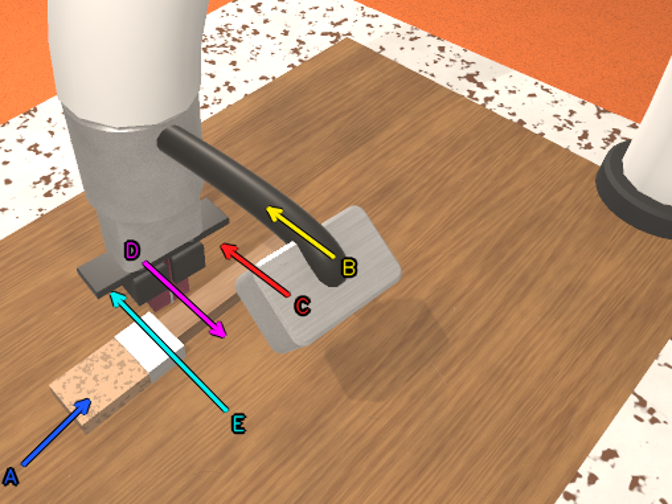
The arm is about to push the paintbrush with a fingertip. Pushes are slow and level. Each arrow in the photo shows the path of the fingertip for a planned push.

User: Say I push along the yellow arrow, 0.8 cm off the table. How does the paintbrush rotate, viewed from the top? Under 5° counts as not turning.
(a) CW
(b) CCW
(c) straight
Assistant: b
